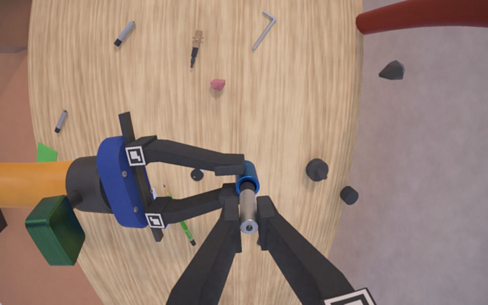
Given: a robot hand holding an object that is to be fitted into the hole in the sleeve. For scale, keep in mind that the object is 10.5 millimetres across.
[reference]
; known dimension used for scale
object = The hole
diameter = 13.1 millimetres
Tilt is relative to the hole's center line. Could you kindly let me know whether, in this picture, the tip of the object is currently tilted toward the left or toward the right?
The tip is tilted toward the right.
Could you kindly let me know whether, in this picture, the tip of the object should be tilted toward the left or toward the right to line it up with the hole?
The tip should be tilted toward the left.
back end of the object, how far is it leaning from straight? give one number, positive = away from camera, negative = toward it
+2°
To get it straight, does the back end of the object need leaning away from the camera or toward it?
Toward the camera
